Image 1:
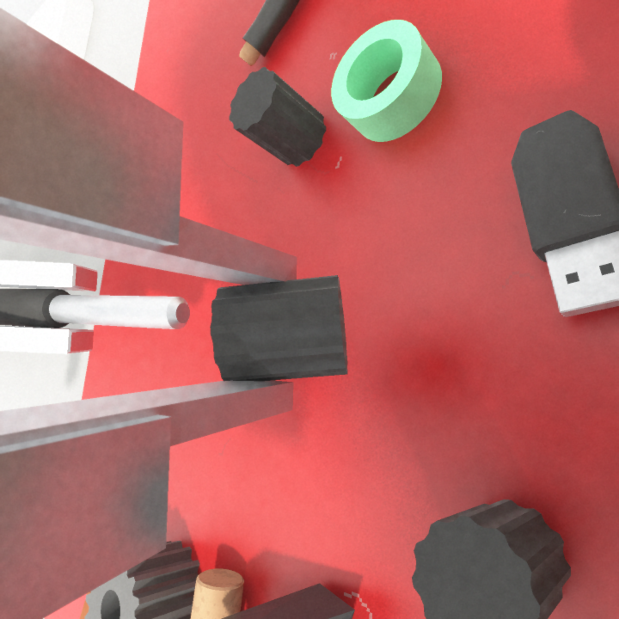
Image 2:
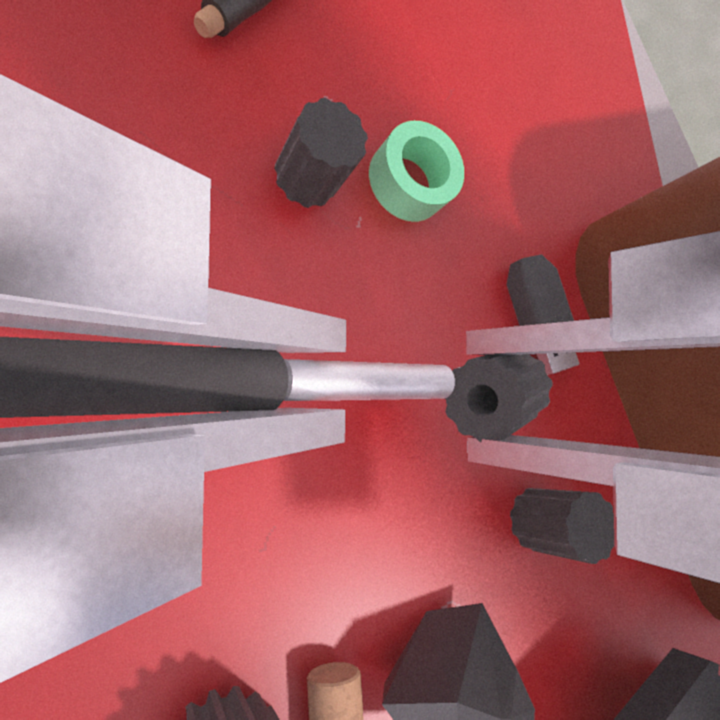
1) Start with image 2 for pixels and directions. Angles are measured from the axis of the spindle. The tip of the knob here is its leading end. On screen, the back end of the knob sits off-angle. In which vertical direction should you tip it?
Down
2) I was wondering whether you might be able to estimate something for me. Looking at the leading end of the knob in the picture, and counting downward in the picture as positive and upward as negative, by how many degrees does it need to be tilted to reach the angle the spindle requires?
-8°
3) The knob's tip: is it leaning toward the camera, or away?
toward
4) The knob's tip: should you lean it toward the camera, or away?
away
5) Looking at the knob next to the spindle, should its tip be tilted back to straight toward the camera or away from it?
Its tip should be tilted back away from the camera.
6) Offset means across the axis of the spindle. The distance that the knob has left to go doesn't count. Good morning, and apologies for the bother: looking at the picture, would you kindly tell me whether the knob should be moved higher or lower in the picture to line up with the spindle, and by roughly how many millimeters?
Higher, by 4 mm
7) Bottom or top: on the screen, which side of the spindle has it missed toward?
bottom
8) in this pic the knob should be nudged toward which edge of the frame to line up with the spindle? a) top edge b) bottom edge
a
